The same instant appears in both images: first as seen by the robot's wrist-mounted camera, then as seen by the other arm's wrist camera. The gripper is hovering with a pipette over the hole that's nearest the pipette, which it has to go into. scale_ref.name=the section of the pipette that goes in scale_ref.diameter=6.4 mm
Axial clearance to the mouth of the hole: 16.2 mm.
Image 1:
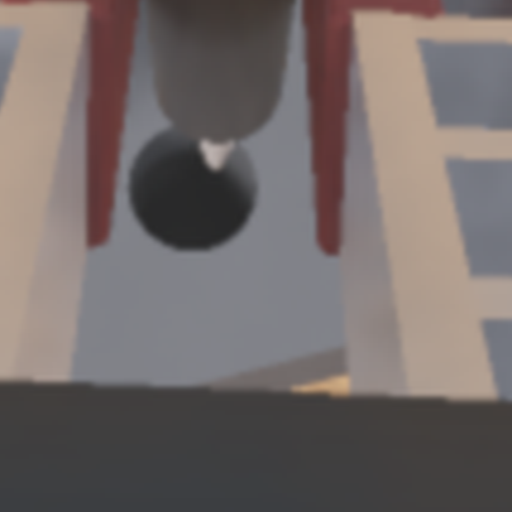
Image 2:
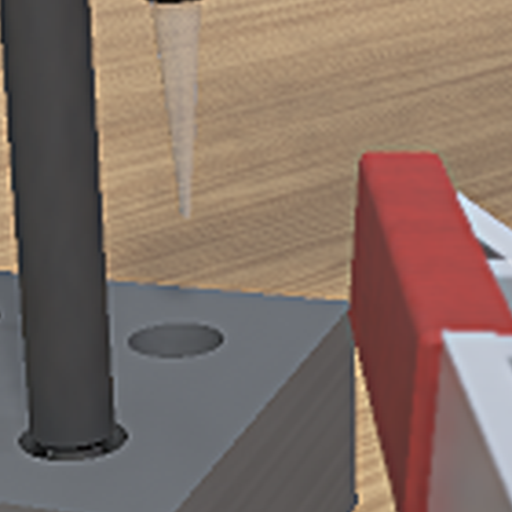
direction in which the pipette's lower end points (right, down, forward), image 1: [0.04, 0.31, 0.95]
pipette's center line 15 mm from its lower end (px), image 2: [180, 101]
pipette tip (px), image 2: [185, 216]
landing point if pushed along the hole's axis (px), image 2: [191, 336]
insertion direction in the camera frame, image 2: [0.07, 0.95, 0.31]
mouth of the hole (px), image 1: [192, 186]
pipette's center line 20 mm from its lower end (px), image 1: [217, 108]
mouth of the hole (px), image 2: [175, 340]
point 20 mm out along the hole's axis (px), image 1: [191, 141]
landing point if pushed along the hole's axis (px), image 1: [215, 196]
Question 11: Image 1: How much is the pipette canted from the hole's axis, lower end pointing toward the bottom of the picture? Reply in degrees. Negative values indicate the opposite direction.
0
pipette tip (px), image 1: [216, 160]
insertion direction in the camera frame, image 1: [0.04, 0.31, 0.95]
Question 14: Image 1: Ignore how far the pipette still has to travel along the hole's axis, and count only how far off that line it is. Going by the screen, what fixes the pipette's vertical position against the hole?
Bring it higher
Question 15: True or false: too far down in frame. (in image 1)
True
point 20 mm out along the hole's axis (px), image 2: [168, 191]
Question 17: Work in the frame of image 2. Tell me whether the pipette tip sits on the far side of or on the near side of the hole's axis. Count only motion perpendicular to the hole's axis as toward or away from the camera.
far side
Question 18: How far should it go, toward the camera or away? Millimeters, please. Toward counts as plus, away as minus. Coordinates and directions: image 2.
+1.2 mm
